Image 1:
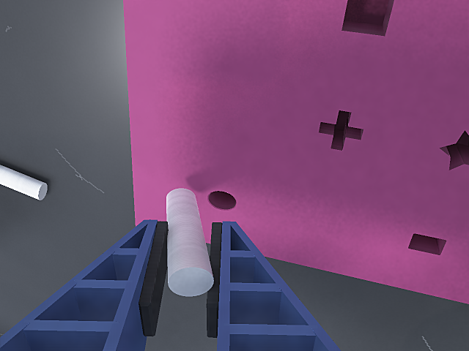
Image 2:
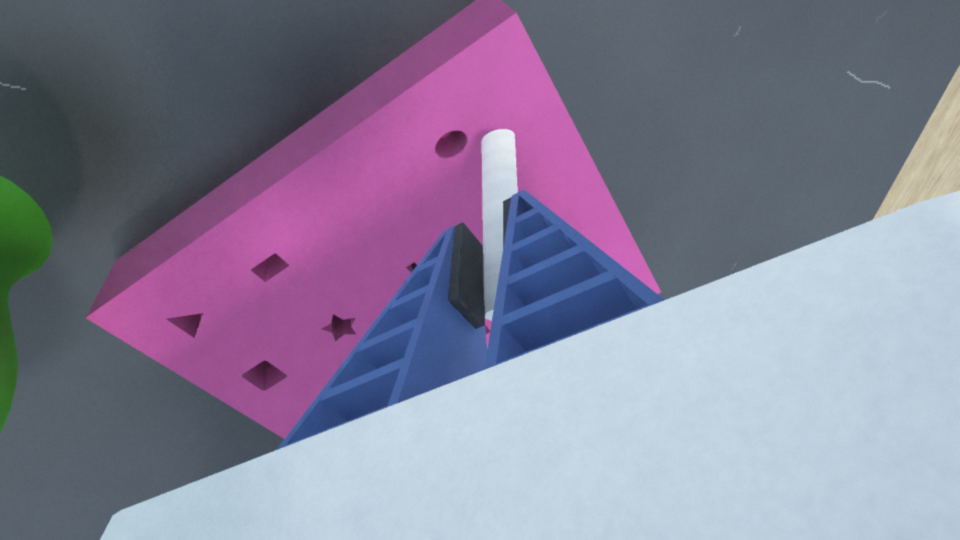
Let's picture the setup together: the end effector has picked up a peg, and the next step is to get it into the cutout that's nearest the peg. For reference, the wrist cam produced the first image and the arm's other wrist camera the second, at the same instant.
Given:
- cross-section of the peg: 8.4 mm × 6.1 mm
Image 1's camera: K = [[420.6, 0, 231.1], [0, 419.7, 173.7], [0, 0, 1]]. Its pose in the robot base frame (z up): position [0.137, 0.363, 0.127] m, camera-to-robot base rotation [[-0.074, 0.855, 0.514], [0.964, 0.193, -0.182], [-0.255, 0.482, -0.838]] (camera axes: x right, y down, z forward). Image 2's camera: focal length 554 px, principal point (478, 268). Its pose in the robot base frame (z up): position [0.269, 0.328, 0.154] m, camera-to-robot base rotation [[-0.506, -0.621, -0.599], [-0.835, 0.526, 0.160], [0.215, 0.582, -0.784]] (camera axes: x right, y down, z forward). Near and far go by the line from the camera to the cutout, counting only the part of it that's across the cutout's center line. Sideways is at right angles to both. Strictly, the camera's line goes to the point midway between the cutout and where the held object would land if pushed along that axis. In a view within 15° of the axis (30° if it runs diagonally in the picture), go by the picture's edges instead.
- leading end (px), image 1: (181, 198)
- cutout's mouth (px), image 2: (451, 144)
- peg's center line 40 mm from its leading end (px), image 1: (189, 266)
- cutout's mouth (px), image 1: (221, 200)
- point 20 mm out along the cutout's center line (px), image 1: (200, 241)

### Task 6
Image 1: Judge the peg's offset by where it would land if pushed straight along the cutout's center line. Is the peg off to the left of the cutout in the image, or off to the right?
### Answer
It's off to the left.

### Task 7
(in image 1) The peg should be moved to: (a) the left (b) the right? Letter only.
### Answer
b

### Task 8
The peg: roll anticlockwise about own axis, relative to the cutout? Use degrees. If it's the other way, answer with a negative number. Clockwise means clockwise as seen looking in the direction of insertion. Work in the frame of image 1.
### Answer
+3

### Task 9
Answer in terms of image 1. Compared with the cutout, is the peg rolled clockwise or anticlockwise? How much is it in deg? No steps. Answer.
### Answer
anticlockwise, 3 degrees
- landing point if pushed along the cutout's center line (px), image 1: (188, 186)
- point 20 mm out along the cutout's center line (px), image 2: (467, 181)
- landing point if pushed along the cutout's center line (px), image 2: (491, 128)
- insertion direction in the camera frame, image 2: [-0.22, -0.58, 0.78]

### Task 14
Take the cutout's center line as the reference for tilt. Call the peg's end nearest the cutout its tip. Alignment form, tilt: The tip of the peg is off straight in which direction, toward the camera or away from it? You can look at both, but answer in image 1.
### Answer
The tip is off straight by 23° away from the camera.
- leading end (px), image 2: (497, 139)
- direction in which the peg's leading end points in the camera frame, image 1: [-0.15, -0.28, 0.95]

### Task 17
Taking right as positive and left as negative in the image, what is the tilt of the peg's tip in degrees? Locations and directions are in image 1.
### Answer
-14°

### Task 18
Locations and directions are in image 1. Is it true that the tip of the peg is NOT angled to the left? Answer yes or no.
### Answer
no
